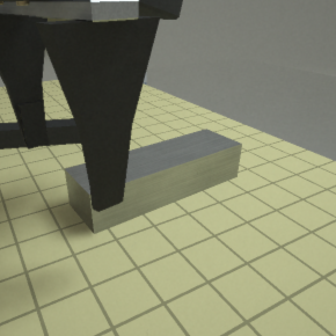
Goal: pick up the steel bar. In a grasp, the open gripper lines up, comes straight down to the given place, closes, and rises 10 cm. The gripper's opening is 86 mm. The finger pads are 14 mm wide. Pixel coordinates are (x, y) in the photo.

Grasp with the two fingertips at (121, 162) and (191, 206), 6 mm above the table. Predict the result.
It's held firmly, and lifts cleanly.
